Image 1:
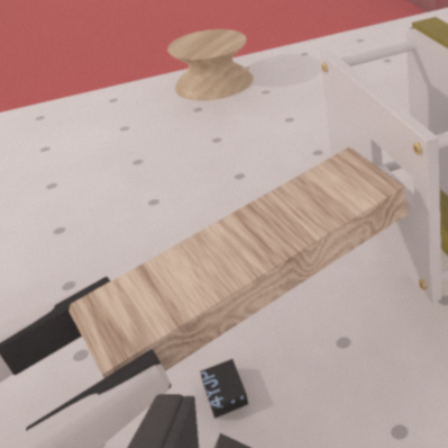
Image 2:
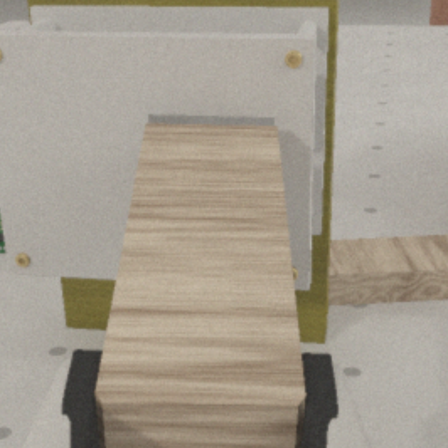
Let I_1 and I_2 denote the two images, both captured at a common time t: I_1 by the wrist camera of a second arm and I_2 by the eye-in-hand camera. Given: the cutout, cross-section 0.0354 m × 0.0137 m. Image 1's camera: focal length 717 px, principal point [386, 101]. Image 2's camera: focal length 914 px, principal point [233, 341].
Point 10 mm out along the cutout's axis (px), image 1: [369, 179]
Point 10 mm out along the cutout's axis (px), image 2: [204, 150]
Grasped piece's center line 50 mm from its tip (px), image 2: [207, 237]
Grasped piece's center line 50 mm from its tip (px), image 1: [269, 244]
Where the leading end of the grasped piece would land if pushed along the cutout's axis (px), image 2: [215, 139]
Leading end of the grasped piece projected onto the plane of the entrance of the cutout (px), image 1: [393, 173]
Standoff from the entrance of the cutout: 6.0 mm
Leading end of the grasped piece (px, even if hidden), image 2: [211, 146]
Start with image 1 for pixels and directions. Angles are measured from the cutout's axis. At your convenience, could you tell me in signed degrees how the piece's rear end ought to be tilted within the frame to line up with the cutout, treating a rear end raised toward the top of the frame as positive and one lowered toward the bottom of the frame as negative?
+12°
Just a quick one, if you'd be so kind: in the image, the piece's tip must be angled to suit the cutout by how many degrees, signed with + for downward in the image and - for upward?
+12°
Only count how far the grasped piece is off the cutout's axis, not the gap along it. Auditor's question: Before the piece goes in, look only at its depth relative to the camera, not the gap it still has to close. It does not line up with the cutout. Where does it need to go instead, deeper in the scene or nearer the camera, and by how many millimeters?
Deeper in the scene, 1.1 mm
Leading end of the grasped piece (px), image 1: [379, 178]
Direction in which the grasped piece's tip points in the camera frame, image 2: [0.00, -0.59, 0.81]
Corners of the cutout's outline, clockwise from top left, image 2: [147, 114], [274, 117], [274, 166], [150, 162]
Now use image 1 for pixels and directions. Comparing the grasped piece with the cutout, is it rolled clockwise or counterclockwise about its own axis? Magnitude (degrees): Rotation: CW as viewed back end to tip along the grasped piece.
Clockwise, 3 deg
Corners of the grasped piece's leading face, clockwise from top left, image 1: [353, 149], [404, 186], [408, 208], [357, 170]
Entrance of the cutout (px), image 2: [211, 140]
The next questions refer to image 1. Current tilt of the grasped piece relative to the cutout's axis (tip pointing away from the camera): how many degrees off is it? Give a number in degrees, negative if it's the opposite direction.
3
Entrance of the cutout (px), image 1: [391, 172]
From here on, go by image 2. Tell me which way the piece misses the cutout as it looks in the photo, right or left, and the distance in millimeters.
Right, 1.2 millimeters
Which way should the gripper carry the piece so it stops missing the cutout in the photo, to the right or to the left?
It should carry it to the left.
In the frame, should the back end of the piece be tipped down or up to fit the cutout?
up
